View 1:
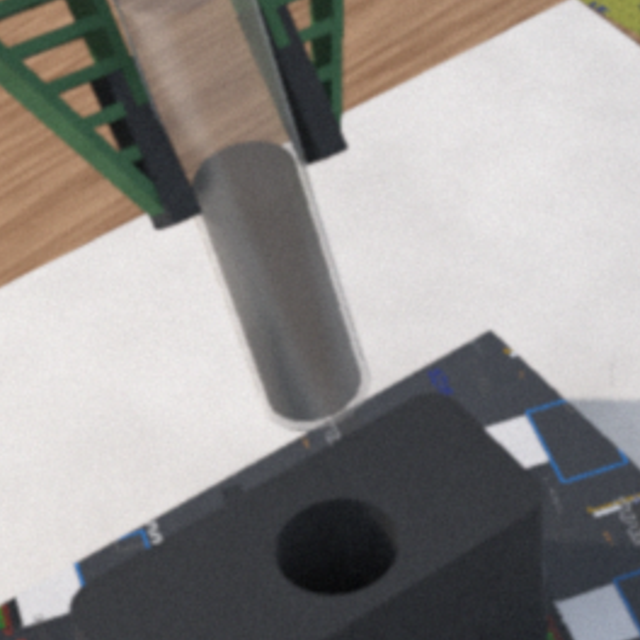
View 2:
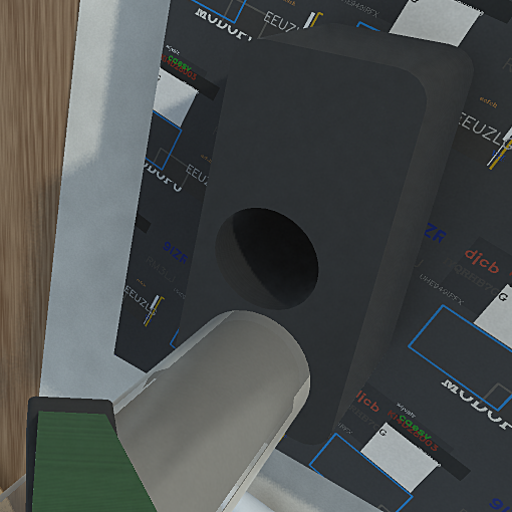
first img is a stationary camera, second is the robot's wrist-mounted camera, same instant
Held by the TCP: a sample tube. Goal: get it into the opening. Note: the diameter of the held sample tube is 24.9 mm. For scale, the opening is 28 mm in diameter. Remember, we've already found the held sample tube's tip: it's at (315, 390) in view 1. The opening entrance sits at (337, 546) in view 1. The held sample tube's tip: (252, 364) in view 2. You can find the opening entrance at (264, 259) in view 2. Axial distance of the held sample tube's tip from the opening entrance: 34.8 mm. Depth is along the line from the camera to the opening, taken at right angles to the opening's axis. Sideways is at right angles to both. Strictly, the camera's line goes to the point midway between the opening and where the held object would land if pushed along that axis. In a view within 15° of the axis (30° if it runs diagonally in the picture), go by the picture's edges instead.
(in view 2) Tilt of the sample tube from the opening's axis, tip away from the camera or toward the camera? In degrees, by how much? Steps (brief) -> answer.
Tip at (252, 364)
30 mm back along its center line: (197, 425)
If it were straight, that would be at (184, 434)
The difference has a component of 14.4 px toward the camera
At about 3.9 px/mm, that's 14.4 / 3.9 = 3.7 mm
Its rear end leans asin(3.7 / 30) = 7° that way, so its tip points away from the camera
So: away, 7°
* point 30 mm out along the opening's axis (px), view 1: (324, 458)
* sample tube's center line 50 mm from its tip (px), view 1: (261, 228)
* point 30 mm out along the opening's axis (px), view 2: (211, 300)
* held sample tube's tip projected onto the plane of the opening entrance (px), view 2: (310, 306)
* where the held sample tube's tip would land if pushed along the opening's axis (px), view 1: (330, 493)

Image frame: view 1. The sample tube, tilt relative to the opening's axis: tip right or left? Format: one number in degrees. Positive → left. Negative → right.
-7

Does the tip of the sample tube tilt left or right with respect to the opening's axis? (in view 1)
right
